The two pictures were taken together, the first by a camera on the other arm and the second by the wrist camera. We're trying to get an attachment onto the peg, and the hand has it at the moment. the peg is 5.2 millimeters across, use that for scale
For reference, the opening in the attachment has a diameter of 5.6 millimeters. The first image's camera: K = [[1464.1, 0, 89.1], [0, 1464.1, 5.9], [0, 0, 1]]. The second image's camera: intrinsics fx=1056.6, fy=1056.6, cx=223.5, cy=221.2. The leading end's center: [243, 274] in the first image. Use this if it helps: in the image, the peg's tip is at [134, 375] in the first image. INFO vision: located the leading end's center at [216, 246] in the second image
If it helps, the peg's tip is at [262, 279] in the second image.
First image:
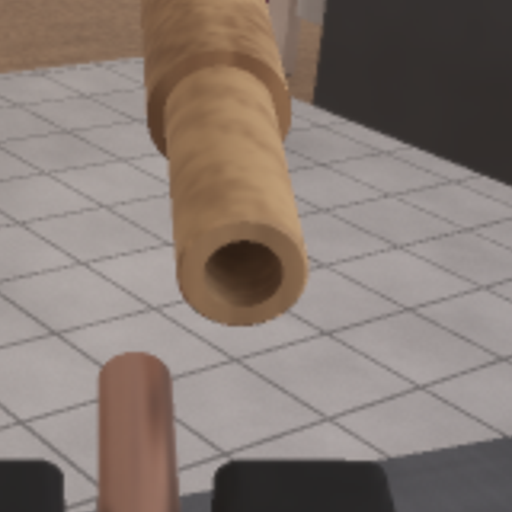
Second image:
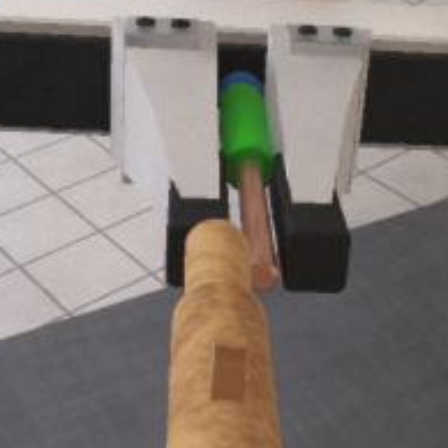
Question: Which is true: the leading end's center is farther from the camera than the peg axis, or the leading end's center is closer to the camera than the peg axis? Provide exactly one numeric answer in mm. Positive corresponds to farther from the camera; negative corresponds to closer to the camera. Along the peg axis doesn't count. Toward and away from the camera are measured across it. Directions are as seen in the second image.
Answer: -8
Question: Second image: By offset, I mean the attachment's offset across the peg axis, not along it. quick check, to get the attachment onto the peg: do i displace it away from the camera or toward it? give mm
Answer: away from the camera, 8 mm
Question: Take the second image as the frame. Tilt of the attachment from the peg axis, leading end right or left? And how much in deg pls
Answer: 0°
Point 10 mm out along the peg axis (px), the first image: [132, 291]
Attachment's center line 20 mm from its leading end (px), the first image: [221, 133]
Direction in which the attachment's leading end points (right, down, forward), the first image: [-0.01, 0.41, -0.91]
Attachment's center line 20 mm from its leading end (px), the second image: [218, 311]
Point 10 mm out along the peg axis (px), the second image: [266, 310]
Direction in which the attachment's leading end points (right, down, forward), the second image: [-0.02, -0.41, 0.91]
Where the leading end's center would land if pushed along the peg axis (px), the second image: [216, 238]
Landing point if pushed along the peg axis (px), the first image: [246, 297]
